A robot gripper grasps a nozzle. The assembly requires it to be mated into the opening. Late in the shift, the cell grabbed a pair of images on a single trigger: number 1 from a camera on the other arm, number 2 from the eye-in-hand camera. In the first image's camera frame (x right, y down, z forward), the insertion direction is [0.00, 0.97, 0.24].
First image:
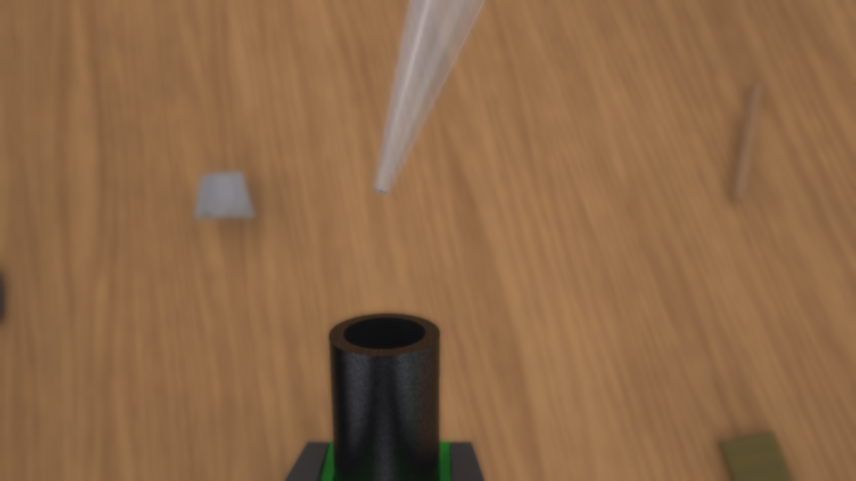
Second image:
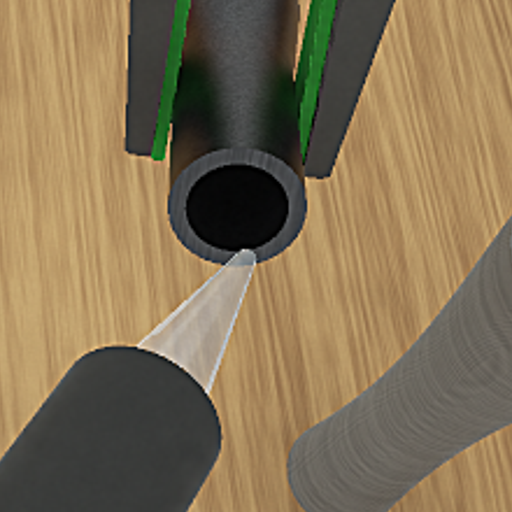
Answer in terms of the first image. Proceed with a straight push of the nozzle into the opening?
Not yet. Swing the nozzle's tail end 19° left, pivoting on its leading end. Shift the nozzle 7.4 mm away from the camera. Then slide it straight in.

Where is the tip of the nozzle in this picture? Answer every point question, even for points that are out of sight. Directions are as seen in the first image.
(381, 191)

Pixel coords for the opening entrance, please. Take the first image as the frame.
(384, 332)

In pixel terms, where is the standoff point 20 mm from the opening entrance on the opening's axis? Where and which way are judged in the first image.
(382, 203)

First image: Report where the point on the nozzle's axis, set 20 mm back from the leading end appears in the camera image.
(431, 42)

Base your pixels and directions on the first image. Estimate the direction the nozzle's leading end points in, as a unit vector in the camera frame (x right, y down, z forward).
[-0.33, 0.92, 0.21]

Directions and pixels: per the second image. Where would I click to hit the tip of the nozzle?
(247, 257)

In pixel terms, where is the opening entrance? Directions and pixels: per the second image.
(236, 208)

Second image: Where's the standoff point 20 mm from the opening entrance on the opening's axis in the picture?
(239, 297)

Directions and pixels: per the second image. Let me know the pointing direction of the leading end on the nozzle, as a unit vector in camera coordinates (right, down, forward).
[0.46, -0.47, 0.75]

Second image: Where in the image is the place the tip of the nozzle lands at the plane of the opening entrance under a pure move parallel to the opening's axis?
(243, 156)

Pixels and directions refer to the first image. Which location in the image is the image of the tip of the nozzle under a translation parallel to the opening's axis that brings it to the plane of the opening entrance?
(384, 352)
